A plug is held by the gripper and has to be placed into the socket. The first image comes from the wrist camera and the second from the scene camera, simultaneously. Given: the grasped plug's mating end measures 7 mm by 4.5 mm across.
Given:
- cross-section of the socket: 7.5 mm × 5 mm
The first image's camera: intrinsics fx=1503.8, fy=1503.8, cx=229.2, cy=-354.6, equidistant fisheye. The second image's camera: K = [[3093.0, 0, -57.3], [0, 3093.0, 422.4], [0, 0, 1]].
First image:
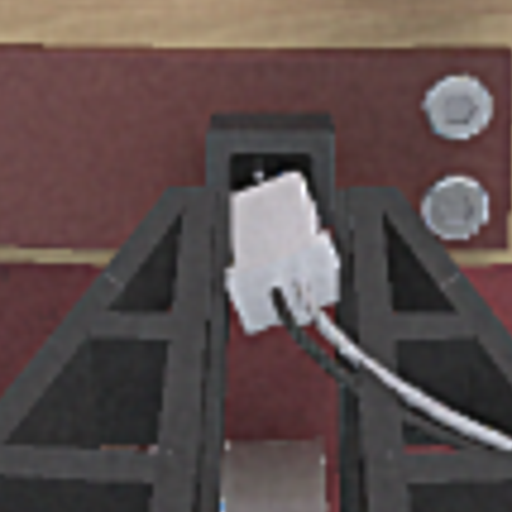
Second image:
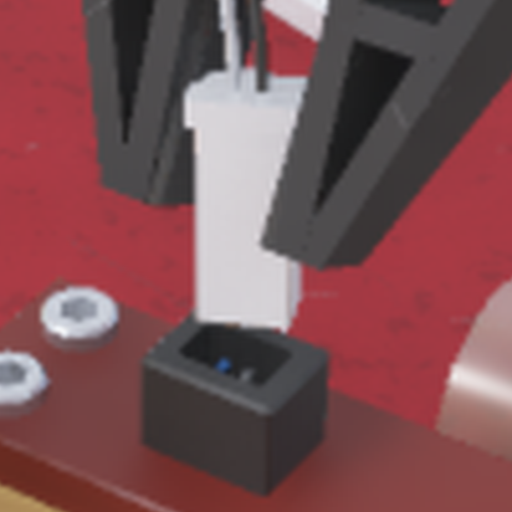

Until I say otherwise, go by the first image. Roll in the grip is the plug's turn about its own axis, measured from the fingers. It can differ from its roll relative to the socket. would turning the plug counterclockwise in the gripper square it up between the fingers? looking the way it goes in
no

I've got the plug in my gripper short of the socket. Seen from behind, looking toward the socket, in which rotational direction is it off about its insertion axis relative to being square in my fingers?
Counter-clockwise

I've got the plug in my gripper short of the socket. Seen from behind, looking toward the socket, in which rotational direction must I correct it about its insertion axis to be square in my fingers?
Clockwise

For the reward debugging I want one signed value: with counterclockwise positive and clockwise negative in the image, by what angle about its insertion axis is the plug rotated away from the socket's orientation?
22°

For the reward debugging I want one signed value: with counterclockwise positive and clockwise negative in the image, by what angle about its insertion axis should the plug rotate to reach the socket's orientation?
-22°

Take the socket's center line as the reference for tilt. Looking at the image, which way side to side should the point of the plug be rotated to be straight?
Right

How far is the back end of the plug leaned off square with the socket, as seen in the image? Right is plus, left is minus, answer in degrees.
5°

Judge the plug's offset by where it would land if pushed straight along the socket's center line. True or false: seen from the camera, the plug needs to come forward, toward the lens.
True

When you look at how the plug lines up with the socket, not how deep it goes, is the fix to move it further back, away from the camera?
No

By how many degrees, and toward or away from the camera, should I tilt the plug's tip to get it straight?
5 degrees, away from the camera.

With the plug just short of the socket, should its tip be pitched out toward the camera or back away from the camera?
Back away from the camera
